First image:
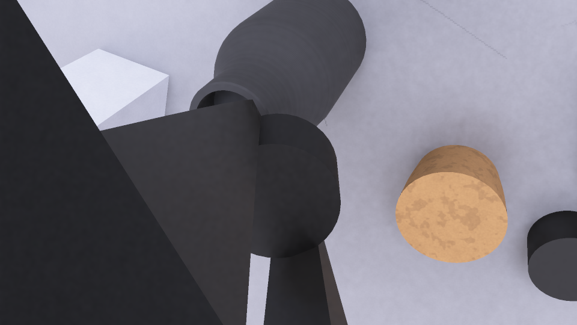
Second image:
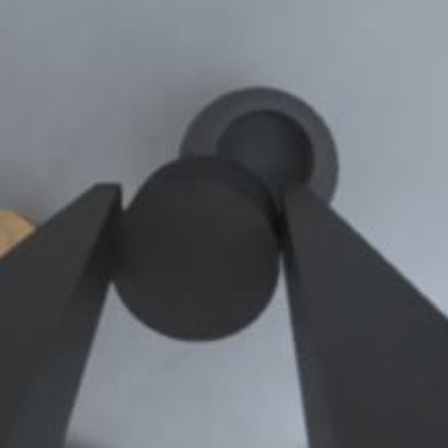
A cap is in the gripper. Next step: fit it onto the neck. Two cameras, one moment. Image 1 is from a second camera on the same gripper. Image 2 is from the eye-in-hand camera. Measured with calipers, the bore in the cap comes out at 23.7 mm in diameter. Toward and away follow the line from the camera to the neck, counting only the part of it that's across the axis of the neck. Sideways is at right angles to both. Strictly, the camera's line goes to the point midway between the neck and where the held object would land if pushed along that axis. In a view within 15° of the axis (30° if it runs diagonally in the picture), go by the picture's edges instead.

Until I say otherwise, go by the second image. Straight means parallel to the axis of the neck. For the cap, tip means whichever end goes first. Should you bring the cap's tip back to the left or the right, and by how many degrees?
The left, 4.0°
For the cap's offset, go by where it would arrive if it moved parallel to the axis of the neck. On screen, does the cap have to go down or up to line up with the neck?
Up
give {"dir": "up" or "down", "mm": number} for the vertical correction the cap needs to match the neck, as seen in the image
{"dir": "up", "mm": 12.6}
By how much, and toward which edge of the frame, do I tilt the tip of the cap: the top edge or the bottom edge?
16.9° toward the bottom edge
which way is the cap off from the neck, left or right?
left
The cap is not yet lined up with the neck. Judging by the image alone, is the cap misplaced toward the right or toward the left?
Toward the left
